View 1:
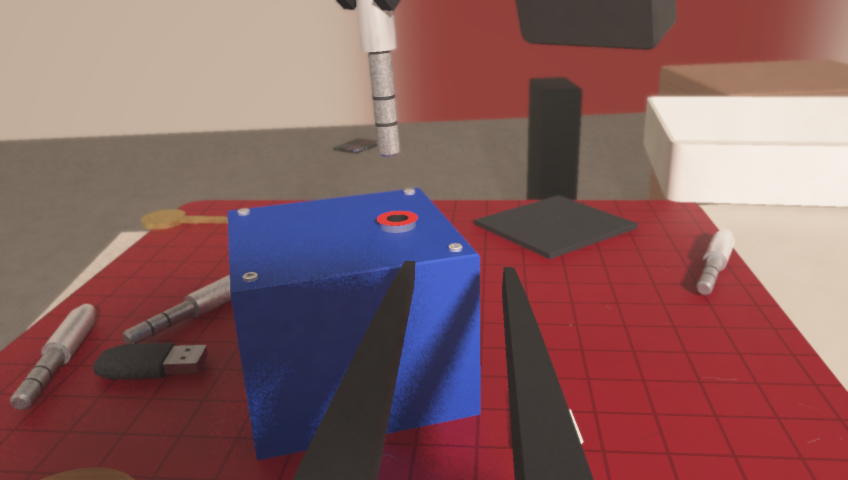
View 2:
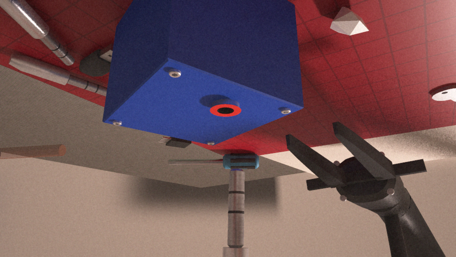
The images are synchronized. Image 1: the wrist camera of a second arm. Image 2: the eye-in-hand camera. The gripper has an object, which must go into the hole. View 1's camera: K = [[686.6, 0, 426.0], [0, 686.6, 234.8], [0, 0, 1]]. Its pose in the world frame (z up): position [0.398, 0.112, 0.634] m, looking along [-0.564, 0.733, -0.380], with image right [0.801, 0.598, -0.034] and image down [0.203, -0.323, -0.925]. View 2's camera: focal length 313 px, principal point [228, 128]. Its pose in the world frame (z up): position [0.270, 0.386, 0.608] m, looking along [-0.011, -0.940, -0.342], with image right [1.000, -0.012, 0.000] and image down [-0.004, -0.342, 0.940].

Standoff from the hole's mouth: 23.1 mm
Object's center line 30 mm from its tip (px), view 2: [235, 247]
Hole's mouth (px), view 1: [397, 218]
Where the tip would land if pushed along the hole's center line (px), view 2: [236, 117]
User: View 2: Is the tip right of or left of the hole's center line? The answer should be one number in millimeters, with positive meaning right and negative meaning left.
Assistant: 4.6
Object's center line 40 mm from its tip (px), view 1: [375, 10]
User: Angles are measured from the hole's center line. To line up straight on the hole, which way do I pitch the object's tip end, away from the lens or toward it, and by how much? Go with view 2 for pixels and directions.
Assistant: Away from the lens, 2°
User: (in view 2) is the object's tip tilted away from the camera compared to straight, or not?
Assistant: no
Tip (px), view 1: [389, 154]
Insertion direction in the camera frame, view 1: [0.03, 0.92, 0.38]
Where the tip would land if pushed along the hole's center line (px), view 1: [393, 228]
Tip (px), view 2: [236, 169]
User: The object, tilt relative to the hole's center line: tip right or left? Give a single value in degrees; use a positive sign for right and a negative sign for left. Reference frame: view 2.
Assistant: 2
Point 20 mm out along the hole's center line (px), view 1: [394, 156]
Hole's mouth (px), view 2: [225, 110]
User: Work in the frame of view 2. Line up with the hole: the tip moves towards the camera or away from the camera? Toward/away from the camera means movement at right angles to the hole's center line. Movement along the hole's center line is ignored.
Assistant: Towards
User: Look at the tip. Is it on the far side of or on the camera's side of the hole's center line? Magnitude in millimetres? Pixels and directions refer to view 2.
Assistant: Far side, 7.6 mm
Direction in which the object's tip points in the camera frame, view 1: [0.07, 0.92, 0.39]
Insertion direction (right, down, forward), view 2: [0.00, -0.94, 0.34]
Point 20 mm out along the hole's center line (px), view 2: [225, 157]
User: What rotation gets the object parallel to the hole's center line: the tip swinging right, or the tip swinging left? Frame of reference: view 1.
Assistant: Left
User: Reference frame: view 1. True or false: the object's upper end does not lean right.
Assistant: true
